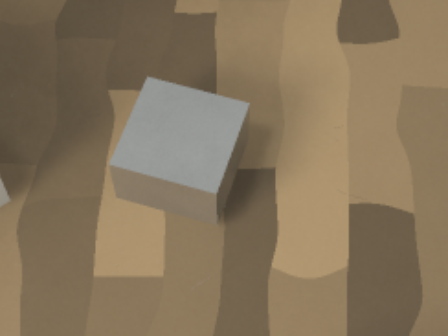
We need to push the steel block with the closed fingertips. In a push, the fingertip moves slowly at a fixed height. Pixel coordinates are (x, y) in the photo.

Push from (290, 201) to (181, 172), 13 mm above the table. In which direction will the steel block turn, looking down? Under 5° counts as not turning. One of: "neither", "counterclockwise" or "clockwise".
clockwise
